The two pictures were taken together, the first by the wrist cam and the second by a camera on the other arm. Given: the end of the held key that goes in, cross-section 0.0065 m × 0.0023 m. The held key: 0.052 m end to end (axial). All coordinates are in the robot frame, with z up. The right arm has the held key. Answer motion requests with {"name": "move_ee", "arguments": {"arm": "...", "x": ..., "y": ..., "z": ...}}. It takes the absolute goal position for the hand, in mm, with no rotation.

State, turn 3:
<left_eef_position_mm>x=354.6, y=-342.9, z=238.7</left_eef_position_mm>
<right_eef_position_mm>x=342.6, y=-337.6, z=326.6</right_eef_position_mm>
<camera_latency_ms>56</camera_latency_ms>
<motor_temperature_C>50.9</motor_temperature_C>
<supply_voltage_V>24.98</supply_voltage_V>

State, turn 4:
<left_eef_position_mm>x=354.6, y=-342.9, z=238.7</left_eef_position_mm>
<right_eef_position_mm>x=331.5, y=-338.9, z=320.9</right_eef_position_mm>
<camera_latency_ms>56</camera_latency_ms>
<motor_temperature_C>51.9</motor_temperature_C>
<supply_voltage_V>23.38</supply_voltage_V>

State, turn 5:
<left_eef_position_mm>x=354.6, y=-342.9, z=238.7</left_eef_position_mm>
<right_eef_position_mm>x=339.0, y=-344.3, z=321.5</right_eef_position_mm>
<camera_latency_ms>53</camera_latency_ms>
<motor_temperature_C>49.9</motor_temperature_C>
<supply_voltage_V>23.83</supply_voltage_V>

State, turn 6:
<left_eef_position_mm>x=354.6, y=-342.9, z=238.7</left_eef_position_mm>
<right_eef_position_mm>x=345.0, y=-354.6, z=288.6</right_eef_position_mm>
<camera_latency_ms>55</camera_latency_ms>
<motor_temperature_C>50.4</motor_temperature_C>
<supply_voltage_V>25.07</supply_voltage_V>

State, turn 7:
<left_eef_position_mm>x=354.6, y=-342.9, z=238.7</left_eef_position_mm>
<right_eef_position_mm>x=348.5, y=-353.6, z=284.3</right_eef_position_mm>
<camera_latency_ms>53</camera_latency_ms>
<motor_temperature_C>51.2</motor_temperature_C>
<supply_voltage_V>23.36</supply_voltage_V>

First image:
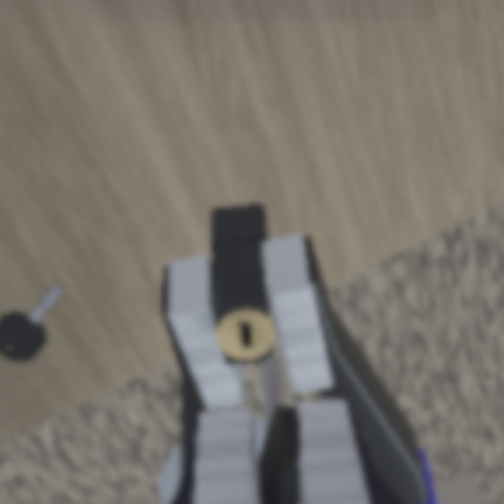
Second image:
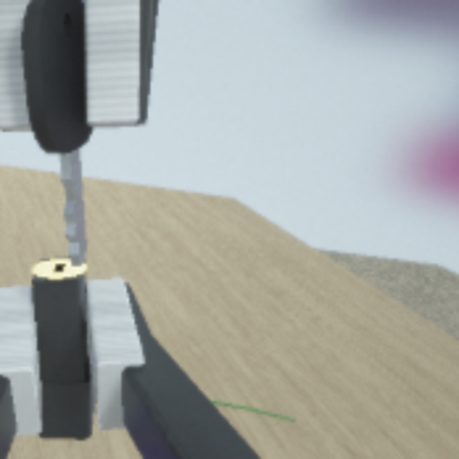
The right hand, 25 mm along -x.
{"name": "move_ee", "arguments": {"arm": "right", "x": 323.5, "y": -353.6, "z": 284.3}}
